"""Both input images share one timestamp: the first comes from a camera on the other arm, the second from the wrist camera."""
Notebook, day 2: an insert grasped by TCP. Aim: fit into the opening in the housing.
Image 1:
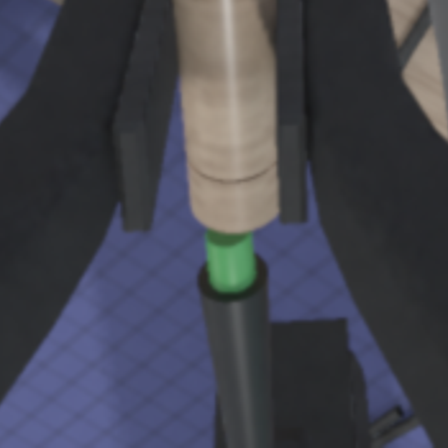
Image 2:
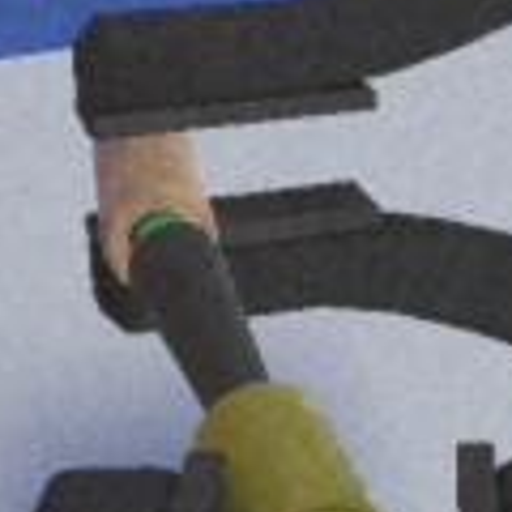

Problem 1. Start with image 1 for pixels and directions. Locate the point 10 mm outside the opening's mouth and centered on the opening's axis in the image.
(244, 285)
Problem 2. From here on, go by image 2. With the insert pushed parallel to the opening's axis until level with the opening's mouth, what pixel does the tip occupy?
(160, 227)
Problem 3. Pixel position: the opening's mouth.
(160, 241)
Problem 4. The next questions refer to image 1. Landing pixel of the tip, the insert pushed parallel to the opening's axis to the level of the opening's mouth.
(226, 200)
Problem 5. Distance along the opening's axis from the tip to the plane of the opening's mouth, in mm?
3.4 mm
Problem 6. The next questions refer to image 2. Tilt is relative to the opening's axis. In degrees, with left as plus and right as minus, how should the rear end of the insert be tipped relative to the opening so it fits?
+5°
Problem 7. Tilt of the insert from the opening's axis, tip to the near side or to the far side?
near side
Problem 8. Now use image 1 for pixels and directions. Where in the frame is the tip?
(228, 231)
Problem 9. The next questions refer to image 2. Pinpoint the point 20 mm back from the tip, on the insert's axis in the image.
(219, 358)
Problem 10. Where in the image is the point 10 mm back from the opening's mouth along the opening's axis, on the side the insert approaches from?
(170, 289)
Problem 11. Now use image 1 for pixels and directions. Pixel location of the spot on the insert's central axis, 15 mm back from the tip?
(242, 368)
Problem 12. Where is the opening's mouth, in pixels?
(238, 199)
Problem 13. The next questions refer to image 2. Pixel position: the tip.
(163, 242)
